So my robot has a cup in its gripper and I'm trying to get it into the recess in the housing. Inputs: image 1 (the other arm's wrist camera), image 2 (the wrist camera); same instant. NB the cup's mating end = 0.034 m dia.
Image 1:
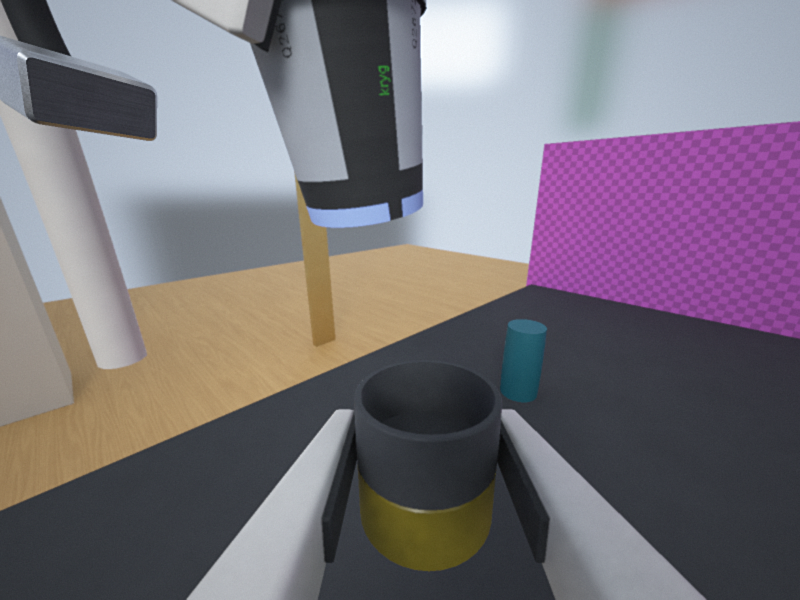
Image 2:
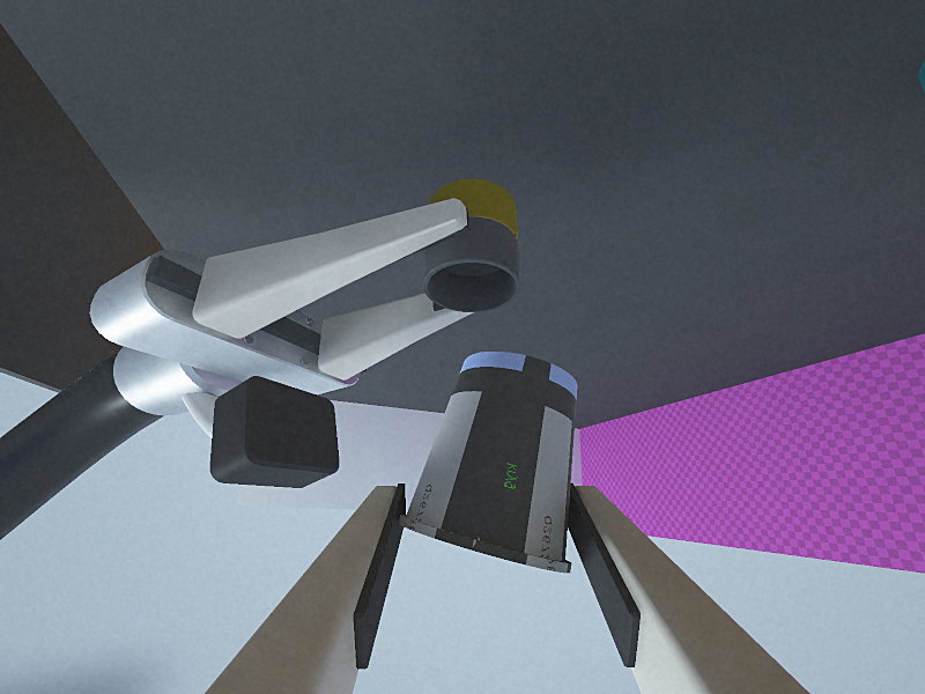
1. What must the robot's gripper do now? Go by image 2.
Tilt the cup's back end 14.4° right, pivoting on its leading end. Move the cup 1.55 cm left and 2.60 cm away from the camera. Then slide it straight in.
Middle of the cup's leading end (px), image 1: x=367, y=210
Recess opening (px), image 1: x=427, y=391
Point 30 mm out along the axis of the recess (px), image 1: x=429, y=284
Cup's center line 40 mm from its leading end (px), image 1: x=339, y=45
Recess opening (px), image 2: x=471, y=289
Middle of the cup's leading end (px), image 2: x=518, y=377
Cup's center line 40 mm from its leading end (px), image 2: x=487, y=518
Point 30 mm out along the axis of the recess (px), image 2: x=471, y=357
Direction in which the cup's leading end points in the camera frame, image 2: [0.25, -0.89, 0.37]
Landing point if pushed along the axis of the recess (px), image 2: x=512, y=247
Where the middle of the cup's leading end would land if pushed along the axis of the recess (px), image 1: x=372, y=353
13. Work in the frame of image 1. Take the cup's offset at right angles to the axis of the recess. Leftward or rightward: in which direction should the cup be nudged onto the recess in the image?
Rightward
